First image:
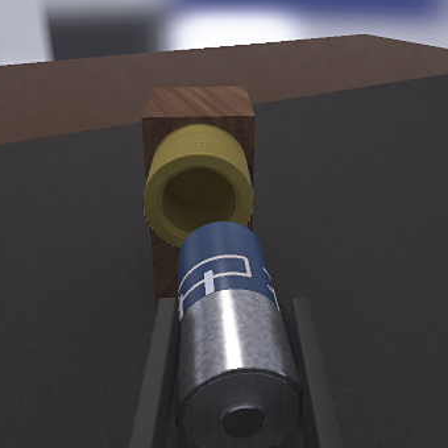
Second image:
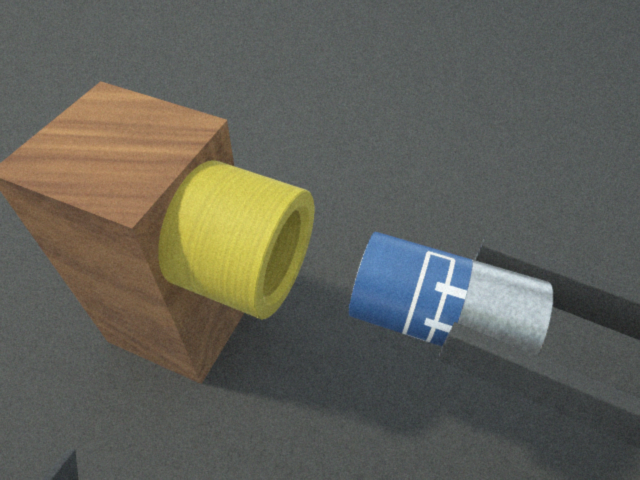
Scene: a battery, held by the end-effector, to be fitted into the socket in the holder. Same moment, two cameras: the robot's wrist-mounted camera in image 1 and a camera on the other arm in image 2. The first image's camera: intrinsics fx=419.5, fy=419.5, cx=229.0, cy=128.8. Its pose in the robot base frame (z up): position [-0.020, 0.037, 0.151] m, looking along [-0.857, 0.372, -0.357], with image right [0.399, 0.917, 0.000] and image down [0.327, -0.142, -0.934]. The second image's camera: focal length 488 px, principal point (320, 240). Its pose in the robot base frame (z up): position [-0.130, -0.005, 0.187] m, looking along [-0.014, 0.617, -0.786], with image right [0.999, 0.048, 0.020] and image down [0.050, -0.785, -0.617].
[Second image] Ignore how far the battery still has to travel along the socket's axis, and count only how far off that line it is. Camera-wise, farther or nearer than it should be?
Farther
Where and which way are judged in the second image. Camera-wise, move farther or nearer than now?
Nearer
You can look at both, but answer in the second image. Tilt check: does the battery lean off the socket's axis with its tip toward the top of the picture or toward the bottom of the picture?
Down
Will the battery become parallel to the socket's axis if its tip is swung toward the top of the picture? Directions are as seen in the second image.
Yes
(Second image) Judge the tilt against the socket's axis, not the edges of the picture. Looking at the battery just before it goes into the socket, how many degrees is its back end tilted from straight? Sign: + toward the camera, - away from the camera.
-1.6°
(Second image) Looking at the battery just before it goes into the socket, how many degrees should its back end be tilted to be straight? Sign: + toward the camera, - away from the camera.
+1.6°
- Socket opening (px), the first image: (198, 205)
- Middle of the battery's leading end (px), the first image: (220, 256)
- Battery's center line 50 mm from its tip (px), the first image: (242, 416)
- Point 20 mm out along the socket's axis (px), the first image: (197, 239)
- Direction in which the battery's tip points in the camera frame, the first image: [-0.10, -0.35, 0.93]
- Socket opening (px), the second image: (287, 255)
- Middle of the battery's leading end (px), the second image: (361, 273)
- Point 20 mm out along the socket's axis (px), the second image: (352, 279)
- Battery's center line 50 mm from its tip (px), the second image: (535, 327)
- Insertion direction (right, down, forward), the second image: [-0.92, -0.32, 0.23]
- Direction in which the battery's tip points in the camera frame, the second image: [-0.94, -0.28, 0.20]
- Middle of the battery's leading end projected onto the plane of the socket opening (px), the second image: (298, 250)
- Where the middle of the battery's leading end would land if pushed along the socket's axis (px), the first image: (218, 219)
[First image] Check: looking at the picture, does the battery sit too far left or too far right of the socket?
Too far right
